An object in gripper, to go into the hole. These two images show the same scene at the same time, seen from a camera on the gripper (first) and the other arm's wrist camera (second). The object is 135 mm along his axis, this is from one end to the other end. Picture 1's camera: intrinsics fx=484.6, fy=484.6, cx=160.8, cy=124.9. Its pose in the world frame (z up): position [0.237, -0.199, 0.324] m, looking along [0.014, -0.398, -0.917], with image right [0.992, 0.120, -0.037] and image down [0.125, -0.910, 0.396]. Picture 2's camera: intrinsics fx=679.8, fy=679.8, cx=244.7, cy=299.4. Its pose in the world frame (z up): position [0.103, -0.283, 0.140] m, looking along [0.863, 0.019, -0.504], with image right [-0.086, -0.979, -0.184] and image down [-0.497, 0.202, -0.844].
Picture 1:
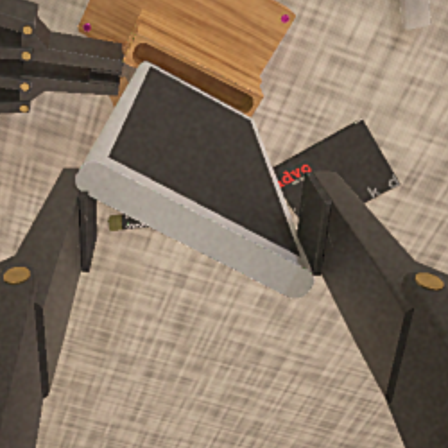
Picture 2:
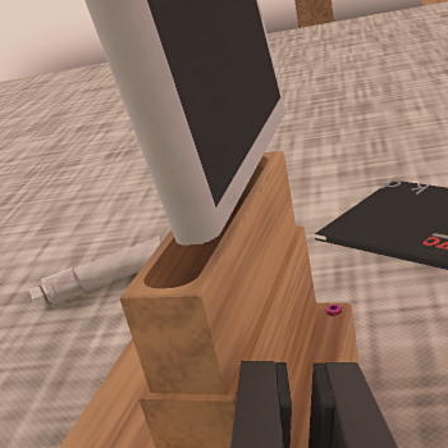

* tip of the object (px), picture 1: [196, 98]
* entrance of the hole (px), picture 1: [194, 79]
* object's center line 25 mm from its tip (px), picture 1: [196, 112]
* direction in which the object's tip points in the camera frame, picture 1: [0.07, -0.31, 0.95]
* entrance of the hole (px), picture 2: [215, 210]
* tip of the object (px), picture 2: [238, 167]
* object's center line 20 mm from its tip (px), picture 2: [214, 84]
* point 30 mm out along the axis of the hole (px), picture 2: [186, 84]
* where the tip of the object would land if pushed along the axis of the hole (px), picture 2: [245, 201]
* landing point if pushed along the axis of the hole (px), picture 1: [195, 93]
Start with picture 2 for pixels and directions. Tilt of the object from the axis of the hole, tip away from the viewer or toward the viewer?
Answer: away
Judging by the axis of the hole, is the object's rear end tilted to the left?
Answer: yes
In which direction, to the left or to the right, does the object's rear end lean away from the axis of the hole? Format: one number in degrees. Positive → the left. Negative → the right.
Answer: 5.2
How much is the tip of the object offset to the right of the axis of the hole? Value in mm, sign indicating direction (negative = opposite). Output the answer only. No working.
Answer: 7.6
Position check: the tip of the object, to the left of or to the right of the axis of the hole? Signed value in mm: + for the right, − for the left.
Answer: 7.6
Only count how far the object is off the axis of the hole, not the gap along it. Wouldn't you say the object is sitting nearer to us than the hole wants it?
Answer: No
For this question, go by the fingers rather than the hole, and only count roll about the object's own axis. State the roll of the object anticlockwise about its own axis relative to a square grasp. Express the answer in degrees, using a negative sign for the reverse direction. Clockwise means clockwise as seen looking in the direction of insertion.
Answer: -27.1
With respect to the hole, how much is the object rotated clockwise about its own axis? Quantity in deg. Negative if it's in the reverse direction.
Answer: 1.2
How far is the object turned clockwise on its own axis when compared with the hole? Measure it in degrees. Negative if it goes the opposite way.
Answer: 1.2
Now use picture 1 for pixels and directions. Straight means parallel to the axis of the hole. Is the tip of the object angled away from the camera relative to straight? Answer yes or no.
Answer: yes
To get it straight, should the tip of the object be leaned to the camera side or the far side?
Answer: Lean it 5.5° to the camera side.
